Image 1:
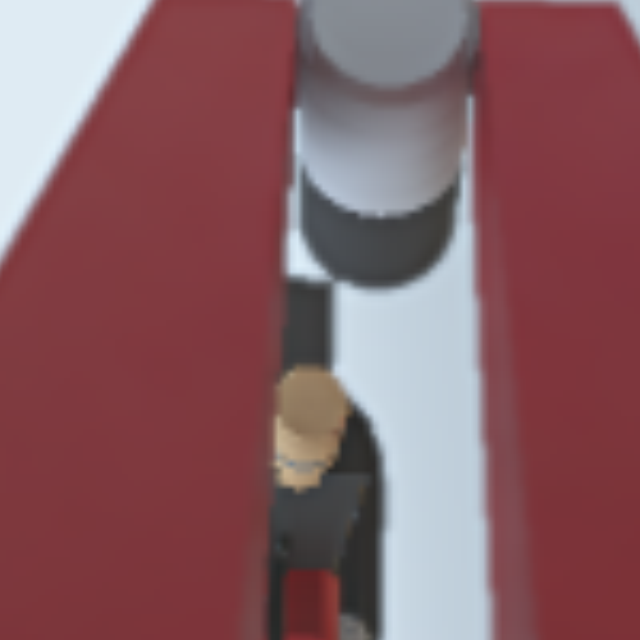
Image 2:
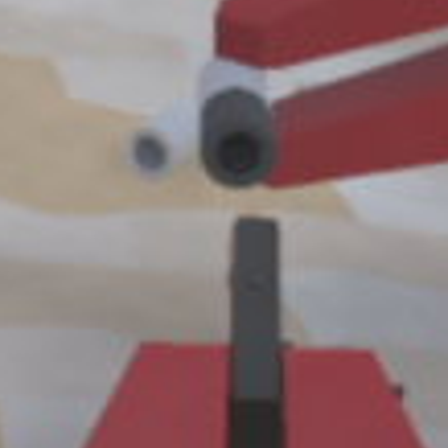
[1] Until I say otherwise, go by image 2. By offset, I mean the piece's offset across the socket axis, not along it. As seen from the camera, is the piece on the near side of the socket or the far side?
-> near
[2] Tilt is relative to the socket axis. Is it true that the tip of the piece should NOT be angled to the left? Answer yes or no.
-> no
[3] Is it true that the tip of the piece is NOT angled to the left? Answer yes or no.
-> yes
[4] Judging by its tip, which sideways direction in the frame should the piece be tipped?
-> Left
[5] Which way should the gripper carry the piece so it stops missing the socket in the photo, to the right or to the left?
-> It should carry it to the left.
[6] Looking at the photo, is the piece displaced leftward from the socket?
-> No
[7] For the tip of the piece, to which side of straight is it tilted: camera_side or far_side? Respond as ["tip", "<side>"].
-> ["tip", "far_side"]
